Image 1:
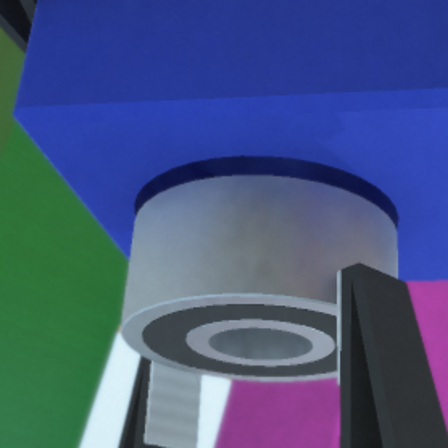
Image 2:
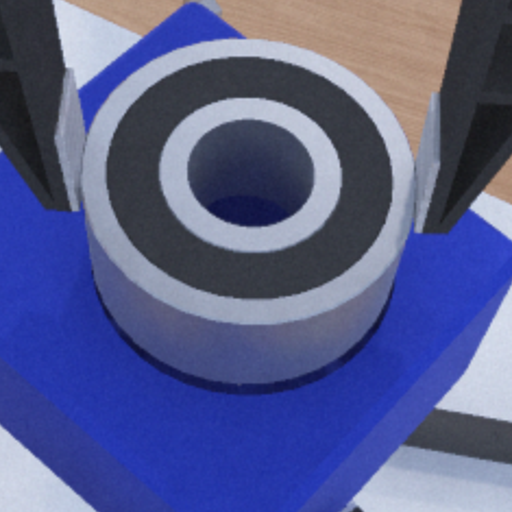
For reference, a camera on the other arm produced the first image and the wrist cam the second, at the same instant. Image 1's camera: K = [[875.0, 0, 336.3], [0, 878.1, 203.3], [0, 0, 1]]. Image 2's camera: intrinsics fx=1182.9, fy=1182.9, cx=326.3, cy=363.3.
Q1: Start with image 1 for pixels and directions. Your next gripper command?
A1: It's lined up and straight, so slide it straight in.
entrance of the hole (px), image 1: [267, 221]
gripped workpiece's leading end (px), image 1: [267, 237]
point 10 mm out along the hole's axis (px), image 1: [264, 276]
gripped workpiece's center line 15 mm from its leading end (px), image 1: [262, 323]
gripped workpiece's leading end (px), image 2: [245, 244]
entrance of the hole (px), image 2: [245, 254]
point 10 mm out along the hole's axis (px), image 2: [249, 219]
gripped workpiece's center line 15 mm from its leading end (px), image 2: [250, 187]
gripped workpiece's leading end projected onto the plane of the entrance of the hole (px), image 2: [244, 255]
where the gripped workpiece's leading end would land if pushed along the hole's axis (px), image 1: [268, 220]
